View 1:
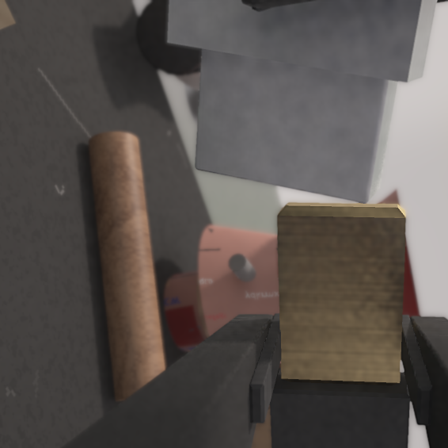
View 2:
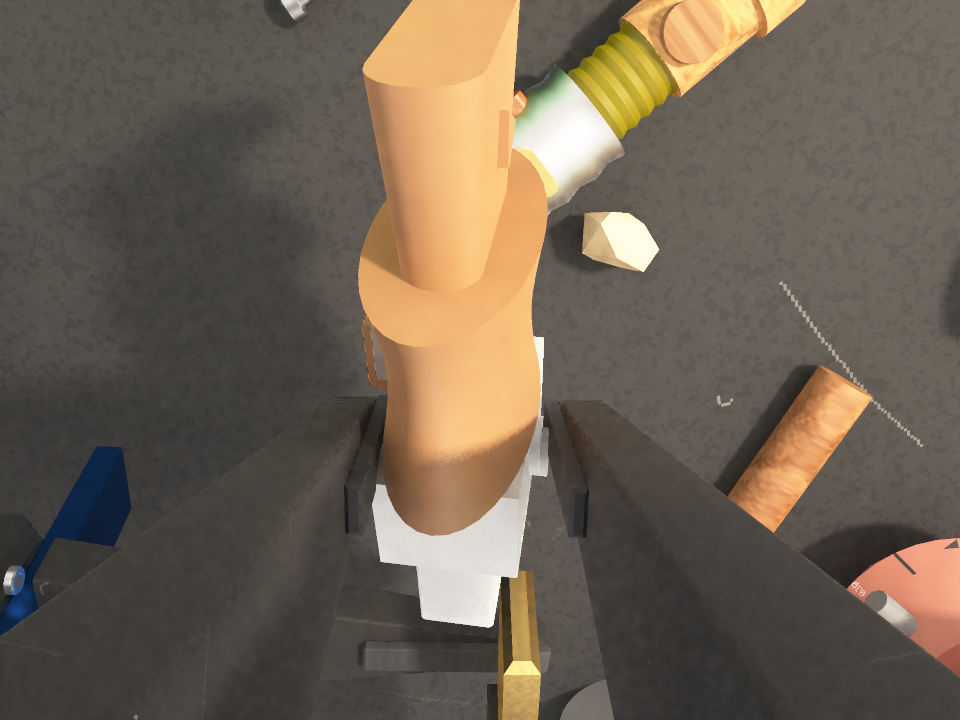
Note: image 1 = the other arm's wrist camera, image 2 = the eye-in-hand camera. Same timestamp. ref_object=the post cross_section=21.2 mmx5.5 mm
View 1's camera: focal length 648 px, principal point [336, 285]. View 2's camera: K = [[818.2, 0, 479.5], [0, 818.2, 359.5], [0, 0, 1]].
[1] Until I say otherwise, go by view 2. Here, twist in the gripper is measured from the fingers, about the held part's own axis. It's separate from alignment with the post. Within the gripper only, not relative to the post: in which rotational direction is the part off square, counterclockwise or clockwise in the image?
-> Clockwise

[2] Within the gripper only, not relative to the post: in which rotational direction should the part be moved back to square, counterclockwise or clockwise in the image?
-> Counterclockwise

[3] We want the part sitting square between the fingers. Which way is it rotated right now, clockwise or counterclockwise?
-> Right now it's rotated clockwise, by 9°.

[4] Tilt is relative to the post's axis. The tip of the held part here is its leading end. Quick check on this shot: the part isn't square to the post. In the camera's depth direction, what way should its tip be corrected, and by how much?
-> Toward the camera, 8°

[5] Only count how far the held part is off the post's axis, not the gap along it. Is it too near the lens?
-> No

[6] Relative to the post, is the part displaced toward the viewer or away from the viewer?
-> Away from the viewer

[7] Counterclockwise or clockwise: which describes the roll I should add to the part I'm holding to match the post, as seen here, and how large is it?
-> Counterclockwise, 9°.

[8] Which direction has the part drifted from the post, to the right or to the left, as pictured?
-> It has drifted to the left.

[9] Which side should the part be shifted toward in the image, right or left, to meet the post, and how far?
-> Right, 8 mm
